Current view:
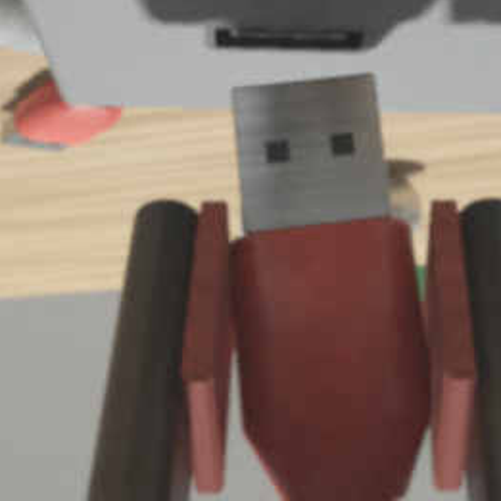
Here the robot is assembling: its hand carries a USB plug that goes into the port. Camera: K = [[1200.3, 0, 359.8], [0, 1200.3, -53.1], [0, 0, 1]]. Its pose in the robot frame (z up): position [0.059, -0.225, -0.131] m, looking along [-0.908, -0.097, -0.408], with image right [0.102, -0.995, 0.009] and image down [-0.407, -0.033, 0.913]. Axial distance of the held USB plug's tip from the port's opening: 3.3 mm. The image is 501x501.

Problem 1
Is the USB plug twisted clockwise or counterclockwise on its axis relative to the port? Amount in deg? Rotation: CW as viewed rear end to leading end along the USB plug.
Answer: 5° counterclockwise

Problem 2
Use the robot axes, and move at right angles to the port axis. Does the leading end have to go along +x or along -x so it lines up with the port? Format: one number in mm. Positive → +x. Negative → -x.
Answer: 2.0

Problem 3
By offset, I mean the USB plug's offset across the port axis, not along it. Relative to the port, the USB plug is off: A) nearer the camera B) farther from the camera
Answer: B
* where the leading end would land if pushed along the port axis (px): (303, 47)

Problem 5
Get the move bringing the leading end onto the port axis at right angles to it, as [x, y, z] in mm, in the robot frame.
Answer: [2.0, 1.4, 0.0]
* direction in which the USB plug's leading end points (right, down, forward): [-0.12, -0.94, 0.32]
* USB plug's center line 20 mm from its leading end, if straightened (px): (300, 332)

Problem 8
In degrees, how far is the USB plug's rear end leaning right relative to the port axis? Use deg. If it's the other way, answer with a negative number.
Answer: 7

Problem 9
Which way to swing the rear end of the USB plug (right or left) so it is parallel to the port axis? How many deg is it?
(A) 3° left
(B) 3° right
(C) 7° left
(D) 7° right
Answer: C

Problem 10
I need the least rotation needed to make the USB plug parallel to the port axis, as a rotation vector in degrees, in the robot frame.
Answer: [-7, 5, 0]

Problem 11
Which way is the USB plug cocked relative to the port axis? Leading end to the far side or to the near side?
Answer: near side

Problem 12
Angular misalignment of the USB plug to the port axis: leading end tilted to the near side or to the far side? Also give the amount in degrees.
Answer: 5° to the near side
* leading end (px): (303, 85)
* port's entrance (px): (288, 39)
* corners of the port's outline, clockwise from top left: (214, 27), (365, 31), (359, 50), (214, 47)
